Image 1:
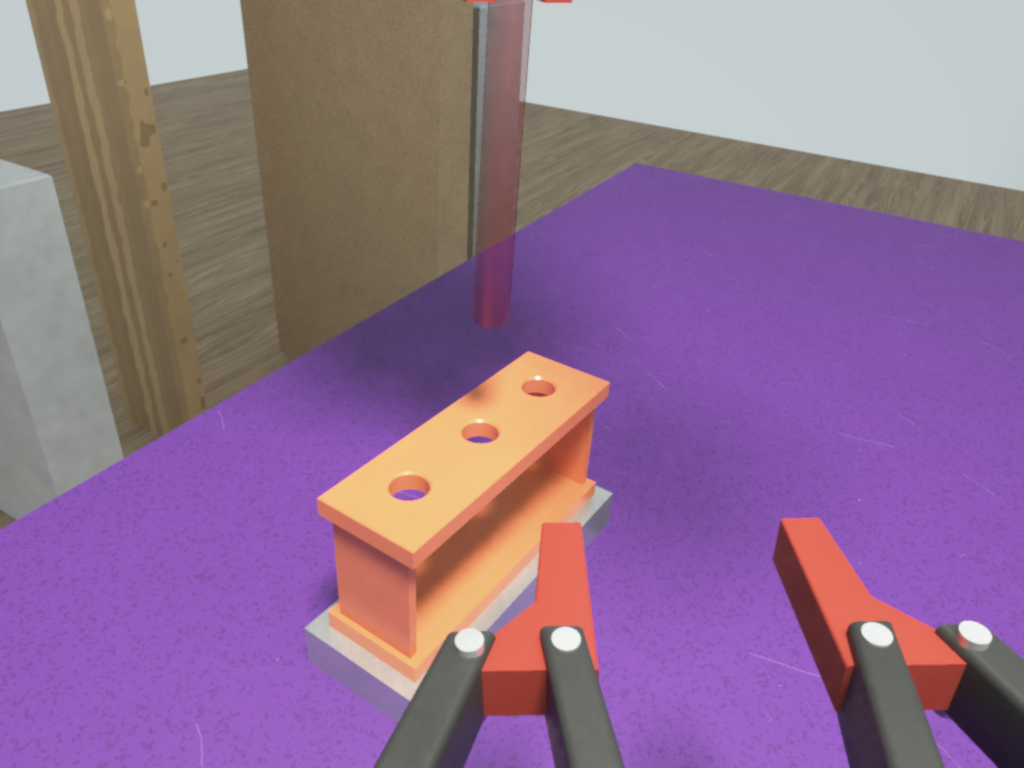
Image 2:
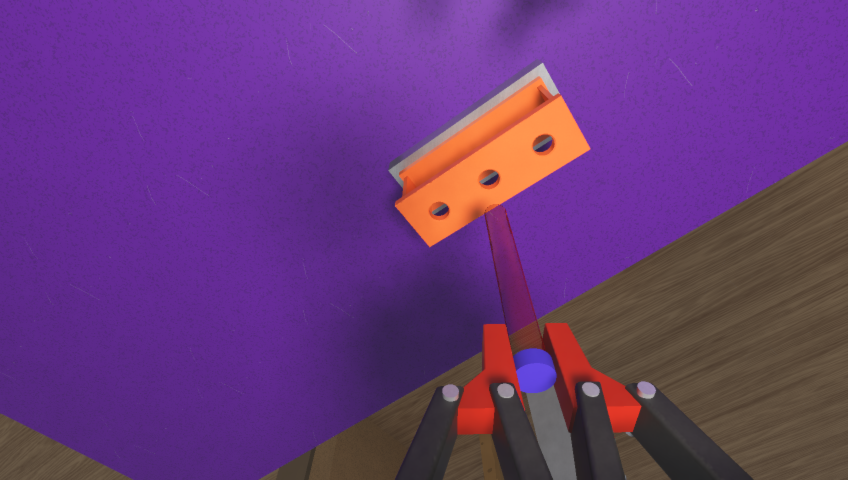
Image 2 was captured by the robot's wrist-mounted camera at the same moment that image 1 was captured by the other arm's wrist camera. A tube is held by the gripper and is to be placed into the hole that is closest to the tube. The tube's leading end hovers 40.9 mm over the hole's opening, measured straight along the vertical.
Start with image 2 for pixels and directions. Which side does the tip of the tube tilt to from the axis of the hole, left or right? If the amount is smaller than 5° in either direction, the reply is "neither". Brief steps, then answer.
Tip at [495, 212]
50 mm back along its center line: [508, 269]
If it were straight, that would be at [511, 268]
The difference has a component of 3.1 px left
At about 2.43 px/mm, that's 3.1 / 2.43 = 1.3 mm
Its tail end leans asin(1.3 / 50) = 1° that way, so its tip points right
Final answer: neither
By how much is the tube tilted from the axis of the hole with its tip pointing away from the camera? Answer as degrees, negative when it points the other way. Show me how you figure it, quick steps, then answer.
If it were straight, the tube would be seen about 29° from end-on
It's seen about 29° from end-on
Its tail end leans 29 - 29 = 0°
Final answer: 0
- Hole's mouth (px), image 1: [480, 431]
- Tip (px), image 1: [490, 320]
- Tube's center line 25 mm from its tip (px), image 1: [495, 244]
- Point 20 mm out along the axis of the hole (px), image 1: [482, 380]
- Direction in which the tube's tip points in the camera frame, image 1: [-0.06, 0.86, 0.50]
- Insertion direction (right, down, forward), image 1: [-0.05, 0.85, 0.52]
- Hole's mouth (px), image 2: [489, 180]
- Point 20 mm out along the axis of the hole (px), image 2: [493, 194]
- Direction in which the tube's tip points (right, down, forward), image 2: [0.02, -0.52, 0.85]
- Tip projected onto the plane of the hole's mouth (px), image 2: [485, 181]
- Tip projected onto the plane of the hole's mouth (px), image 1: [485, 429]
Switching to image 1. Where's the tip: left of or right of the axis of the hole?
Right
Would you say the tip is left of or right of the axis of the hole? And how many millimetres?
1.8 mm right
